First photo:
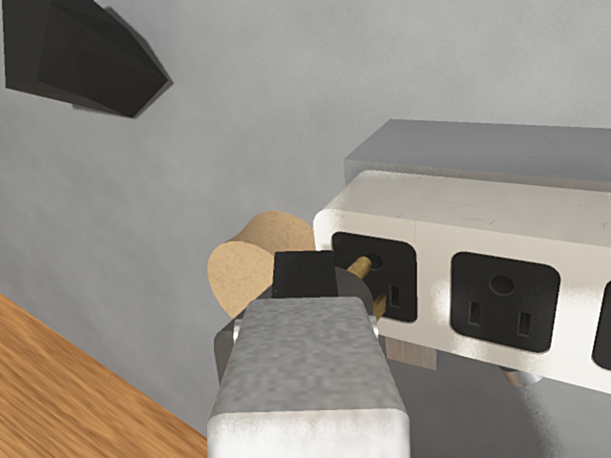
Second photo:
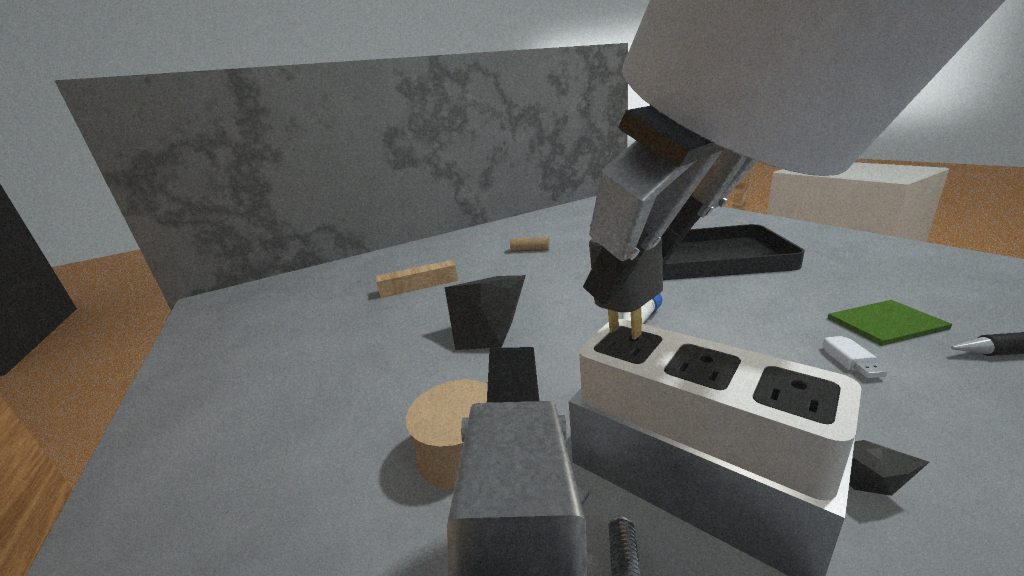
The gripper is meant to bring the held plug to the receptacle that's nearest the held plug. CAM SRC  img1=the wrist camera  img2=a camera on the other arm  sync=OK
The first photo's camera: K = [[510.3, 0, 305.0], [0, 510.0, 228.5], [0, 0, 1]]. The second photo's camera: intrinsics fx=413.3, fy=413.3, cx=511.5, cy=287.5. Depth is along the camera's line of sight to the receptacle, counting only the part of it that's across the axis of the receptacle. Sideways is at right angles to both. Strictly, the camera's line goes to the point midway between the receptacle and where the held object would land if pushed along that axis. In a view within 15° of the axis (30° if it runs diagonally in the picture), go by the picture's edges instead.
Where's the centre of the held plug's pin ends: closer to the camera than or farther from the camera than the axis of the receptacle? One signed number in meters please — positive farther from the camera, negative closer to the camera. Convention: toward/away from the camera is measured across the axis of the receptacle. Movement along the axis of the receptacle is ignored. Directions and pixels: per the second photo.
0.0032
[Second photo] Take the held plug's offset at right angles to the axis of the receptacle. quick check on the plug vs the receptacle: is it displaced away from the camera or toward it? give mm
away from the camera, 3.2 mm
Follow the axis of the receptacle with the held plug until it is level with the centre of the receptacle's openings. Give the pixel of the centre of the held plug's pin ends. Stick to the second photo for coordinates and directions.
(630, 340)
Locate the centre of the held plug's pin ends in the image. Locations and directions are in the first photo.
(364, 279)
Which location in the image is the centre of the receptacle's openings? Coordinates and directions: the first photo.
(373, 278)
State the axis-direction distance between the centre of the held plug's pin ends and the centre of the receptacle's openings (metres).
0.0062
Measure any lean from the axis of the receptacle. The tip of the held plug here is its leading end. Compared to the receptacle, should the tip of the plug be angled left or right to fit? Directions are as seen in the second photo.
Left.
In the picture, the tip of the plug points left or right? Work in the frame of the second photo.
right
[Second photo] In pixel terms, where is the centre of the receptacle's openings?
(628, 343)
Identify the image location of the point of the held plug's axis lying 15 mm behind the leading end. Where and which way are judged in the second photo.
(629, 302)
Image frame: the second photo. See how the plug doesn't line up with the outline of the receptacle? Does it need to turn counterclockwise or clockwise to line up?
counterclockwise
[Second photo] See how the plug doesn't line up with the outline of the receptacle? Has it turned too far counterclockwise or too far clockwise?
clockwise
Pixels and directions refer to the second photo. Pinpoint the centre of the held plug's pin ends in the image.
(631, 329)
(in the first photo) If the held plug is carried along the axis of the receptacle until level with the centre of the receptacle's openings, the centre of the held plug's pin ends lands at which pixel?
(372, 268)
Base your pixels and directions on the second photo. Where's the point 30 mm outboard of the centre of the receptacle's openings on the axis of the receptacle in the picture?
(628, 289)
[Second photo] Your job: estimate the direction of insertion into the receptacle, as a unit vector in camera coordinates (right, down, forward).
[0.11, 0.90, 0.41]
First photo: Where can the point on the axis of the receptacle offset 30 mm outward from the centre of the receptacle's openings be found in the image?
(328, 342)
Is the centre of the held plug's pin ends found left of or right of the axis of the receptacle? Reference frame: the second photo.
Right
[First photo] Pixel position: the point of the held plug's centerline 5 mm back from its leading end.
(356, 289)
